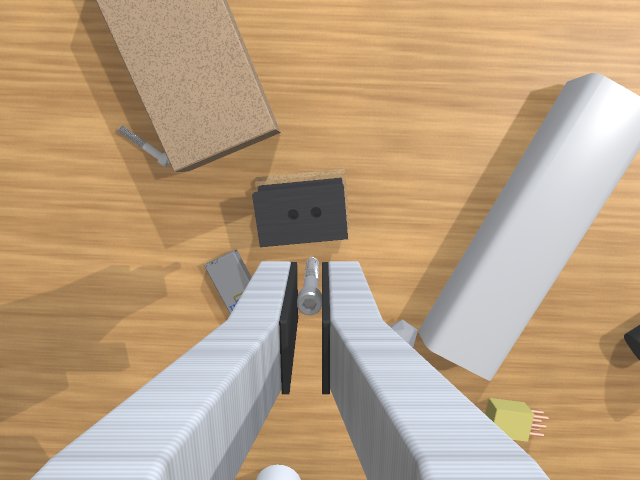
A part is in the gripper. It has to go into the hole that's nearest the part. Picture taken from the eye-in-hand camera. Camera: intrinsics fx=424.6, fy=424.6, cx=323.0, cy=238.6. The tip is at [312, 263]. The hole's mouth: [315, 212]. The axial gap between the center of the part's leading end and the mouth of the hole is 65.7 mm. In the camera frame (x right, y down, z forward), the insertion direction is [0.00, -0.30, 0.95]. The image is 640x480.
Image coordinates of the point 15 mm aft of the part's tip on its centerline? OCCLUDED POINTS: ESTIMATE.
[311, 283]
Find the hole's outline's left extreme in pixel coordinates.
[310, 212]
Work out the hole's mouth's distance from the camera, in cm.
19.2 cm
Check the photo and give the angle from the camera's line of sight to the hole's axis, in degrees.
14.0
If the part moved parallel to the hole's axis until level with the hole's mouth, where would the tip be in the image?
[316, 211]
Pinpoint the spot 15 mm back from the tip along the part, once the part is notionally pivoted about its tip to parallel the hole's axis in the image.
[311, 283]
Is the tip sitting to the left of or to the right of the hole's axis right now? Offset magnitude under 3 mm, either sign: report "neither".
neither
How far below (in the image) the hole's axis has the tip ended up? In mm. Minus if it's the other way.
-0.5
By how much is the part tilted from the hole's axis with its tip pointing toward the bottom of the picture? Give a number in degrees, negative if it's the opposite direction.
-0.1
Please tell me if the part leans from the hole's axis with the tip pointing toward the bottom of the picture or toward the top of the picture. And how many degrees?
0.1 deg up
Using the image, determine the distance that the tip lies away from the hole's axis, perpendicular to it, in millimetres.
0.5
